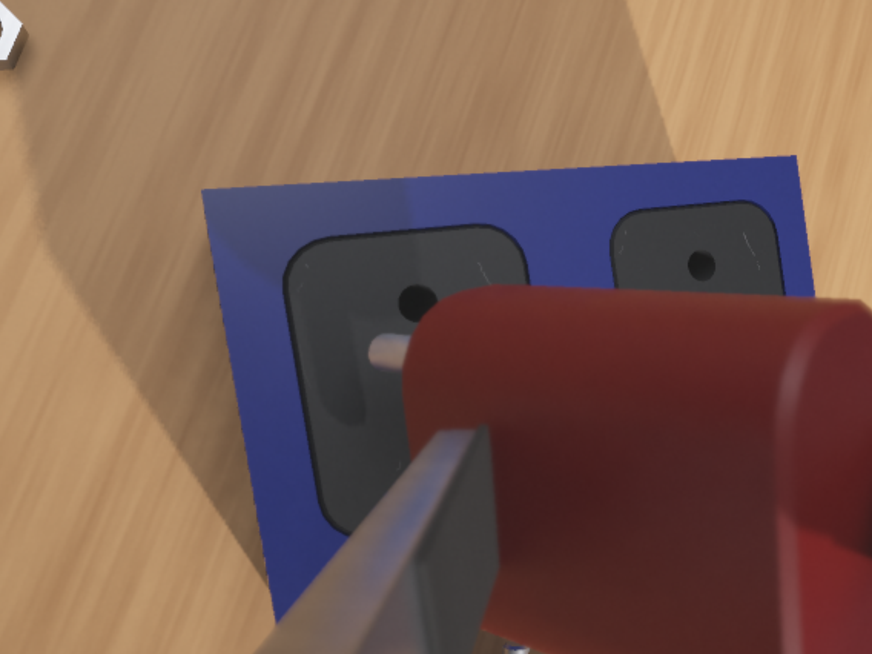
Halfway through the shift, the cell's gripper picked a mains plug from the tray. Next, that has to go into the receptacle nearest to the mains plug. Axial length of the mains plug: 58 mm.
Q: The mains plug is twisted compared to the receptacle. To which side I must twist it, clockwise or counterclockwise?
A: Clockwise

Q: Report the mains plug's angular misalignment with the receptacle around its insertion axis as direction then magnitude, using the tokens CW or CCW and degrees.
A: CCW 2.0

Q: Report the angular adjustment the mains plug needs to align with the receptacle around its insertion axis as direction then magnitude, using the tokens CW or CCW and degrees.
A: CW 2.0

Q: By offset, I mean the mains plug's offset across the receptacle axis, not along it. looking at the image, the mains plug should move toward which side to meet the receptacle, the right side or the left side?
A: the right side

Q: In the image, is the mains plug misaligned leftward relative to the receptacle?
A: Yes

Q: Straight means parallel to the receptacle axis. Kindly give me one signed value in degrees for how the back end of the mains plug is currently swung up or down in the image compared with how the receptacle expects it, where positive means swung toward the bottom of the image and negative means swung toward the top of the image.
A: +4.1°

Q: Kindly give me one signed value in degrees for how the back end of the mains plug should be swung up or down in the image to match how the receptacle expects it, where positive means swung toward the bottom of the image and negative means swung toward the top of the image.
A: -4.1°

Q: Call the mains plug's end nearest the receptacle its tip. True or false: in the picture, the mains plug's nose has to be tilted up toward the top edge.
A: False

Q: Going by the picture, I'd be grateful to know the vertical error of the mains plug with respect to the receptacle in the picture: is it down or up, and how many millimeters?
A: Down, 6.1 mm

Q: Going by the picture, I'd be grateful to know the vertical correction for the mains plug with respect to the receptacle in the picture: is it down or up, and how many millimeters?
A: Up, 6.1 mm

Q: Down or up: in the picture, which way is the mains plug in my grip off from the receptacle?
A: down

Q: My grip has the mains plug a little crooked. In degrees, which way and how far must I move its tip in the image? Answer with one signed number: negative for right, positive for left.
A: -26.3°

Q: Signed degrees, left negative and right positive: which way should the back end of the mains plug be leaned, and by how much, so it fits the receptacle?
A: -26.3°

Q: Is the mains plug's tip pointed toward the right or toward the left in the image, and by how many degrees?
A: Toward the left, 26.3°
